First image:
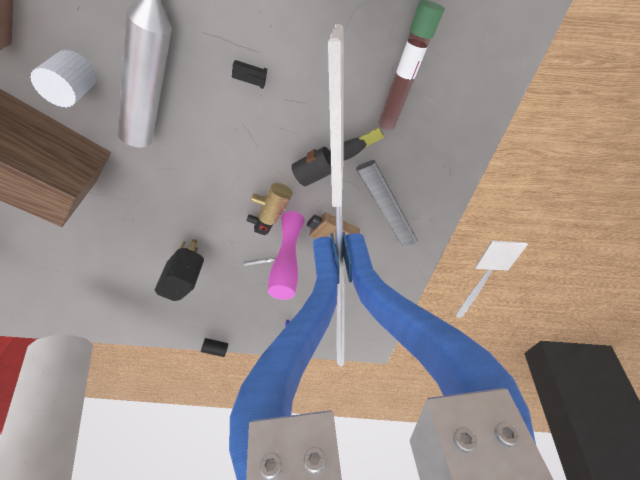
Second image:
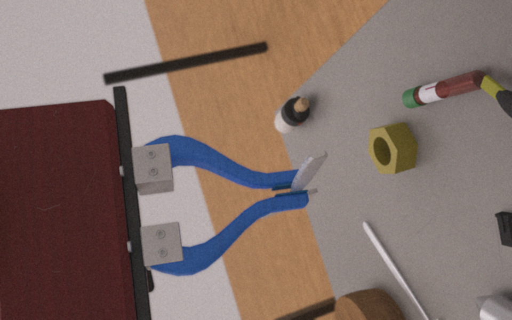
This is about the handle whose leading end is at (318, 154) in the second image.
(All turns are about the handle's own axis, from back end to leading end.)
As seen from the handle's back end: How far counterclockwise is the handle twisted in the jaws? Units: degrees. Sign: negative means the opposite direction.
-10

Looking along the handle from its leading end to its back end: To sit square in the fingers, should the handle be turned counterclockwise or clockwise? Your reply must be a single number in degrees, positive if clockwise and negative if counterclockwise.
10
